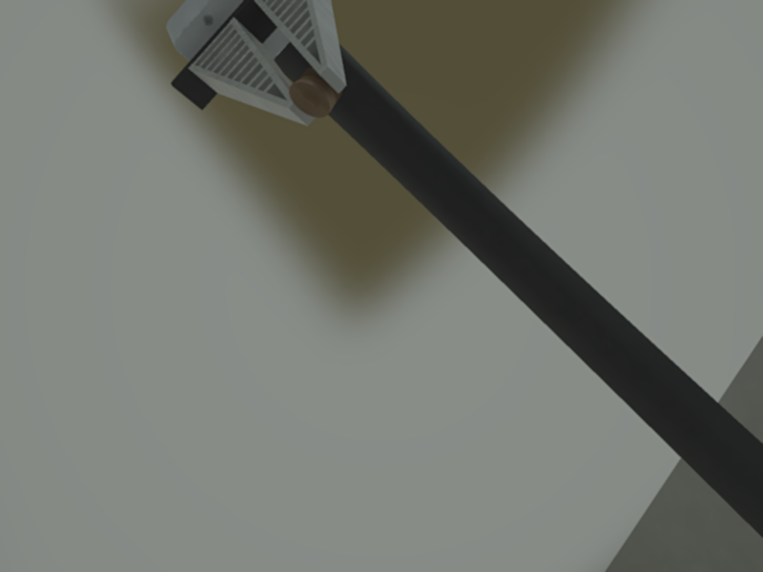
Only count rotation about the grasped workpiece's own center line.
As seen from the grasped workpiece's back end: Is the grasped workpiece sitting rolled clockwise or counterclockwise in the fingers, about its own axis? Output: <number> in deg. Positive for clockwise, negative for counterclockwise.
10
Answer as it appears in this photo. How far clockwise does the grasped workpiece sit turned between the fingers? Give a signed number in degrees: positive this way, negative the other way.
-10
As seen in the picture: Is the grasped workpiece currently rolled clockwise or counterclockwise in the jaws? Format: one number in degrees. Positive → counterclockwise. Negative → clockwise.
10
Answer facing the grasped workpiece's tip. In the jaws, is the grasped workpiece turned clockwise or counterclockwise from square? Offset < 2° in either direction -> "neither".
Counterclockwise
